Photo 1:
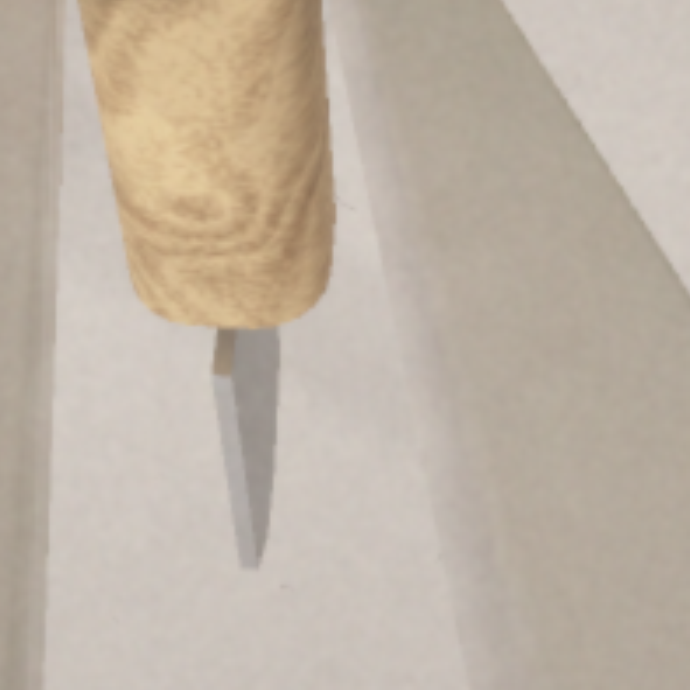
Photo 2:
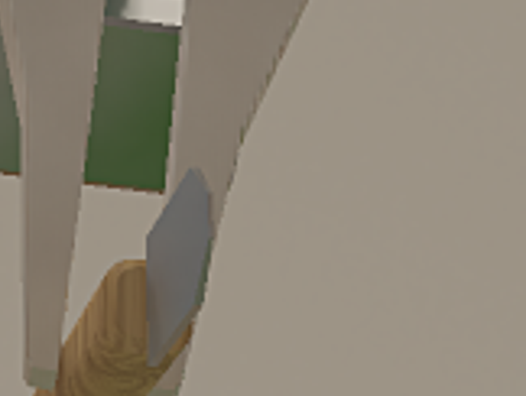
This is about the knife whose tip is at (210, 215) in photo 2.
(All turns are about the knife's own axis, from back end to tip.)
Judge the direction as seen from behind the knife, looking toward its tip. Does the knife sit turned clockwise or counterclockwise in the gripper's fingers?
Clockwise
